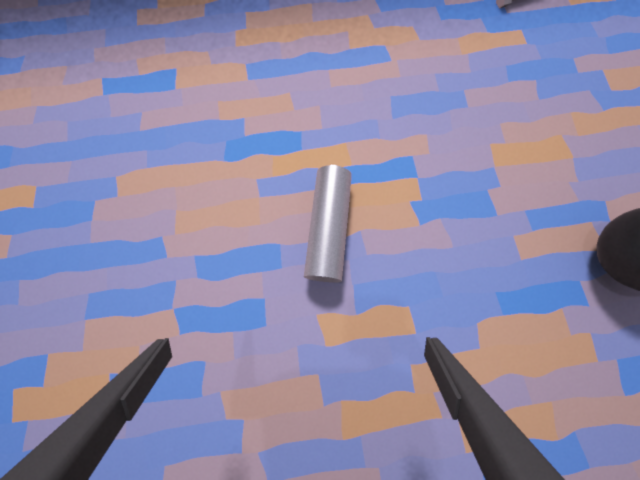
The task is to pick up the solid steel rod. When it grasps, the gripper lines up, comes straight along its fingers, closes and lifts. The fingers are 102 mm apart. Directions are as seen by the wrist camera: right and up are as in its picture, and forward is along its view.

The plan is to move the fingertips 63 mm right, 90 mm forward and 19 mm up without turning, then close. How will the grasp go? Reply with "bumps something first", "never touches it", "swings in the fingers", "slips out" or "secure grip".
bumps something first

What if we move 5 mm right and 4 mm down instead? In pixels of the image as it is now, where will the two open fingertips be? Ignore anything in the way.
(183, 356) and (437, 355)

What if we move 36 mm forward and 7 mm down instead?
(204, 336) and (401, 335)

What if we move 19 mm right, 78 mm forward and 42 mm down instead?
(256, 370) and (412, 369)
